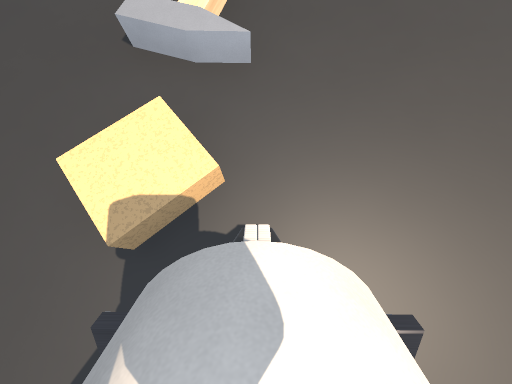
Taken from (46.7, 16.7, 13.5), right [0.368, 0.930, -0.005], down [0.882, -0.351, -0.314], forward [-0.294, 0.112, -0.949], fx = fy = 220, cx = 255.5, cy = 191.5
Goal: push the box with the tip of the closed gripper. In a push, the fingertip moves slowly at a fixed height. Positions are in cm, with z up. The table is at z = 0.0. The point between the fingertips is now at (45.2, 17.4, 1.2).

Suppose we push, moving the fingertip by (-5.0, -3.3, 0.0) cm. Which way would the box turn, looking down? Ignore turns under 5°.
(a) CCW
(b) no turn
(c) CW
a

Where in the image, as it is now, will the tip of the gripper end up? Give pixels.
(176, 176)

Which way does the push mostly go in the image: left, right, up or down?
left

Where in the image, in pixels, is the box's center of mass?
(146, 170)
